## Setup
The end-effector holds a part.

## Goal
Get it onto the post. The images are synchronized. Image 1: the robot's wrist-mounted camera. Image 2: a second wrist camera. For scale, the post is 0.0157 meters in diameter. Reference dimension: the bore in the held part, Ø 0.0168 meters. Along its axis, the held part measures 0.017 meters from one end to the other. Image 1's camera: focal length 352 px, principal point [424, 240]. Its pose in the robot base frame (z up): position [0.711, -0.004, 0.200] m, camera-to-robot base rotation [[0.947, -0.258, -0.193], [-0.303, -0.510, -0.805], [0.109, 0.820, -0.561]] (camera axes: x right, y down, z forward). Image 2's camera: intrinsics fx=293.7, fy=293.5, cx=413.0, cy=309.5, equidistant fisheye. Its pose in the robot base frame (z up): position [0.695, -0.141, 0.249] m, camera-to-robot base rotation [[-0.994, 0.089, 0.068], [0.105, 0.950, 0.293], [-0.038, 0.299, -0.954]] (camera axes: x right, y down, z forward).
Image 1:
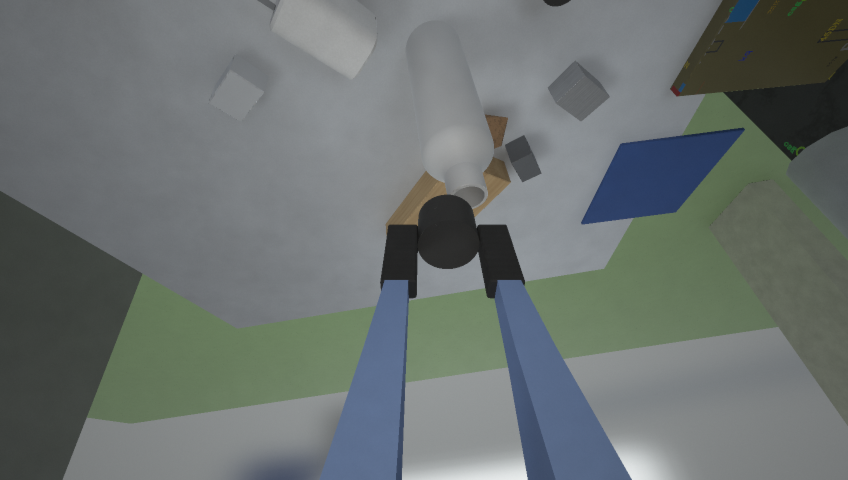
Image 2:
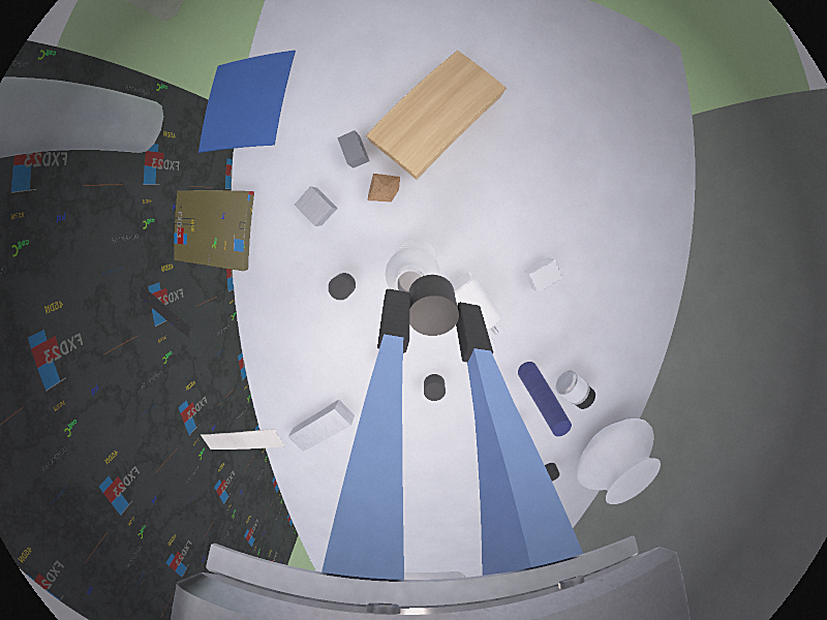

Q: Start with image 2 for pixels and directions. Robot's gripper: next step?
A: Tilt the part's rear end 2° left and 20° up in the image, pivoting on its leading end. Move the part 9.9 mm left and 2.3 mm up in the image. Then guide it straight on.
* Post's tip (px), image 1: [468, 197]
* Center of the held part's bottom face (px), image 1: [446, 218]
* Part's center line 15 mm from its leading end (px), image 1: [448, 242]
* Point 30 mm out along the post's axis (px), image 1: [483, 263]
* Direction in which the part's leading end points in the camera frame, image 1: [0.00, -0.60, 0.80]
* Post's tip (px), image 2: [410, 284]
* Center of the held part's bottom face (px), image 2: [431, 294]
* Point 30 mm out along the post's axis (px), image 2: [406, 301]
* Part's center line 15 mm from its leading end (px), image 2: [433, 314]
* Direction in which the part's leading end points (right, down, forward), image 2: [0.00, -0.60, 0.80]
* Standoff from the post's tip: 9.3 mm
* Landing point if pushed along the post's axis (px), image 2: [431, 289]
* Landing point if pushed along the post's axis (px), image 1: [442, 199]

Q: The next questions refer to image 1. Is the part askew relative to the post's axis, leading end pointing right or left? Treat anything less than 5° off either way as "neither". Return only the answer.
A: neither
